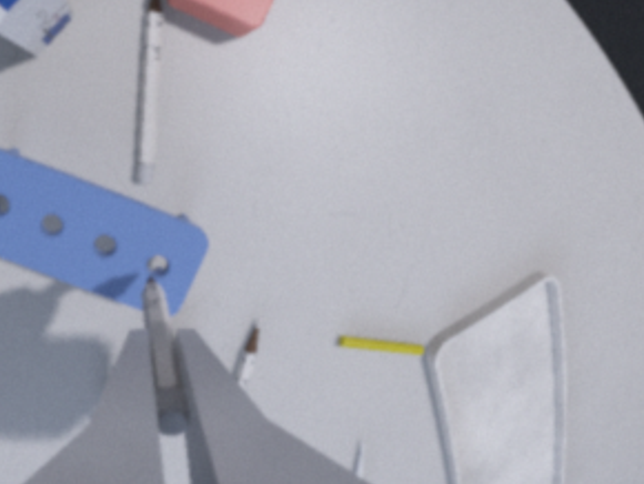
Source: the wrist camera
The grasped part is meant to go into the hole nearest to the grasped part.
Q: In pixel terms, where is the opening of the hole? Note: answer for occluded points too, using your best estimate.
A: [157, 266]

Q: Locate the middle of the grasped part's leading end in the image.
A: [150, 275]

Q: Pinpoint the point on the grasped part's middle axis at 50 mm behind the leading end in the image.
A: [159, 336]

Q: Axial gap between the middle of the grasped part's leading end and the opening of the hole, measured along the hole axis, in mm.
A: Can't tell exactly from this far: roughly 3 to 23 mm. A closer look would help.

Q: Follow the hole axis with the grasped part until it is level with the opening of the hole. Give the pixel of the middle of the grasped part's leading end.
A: [148, 268]

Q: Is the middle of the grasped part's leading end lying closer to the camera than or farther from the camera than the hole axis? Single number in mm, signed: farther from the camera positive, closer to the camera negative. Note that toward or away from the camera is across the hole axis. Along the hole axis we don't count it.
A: 0.2
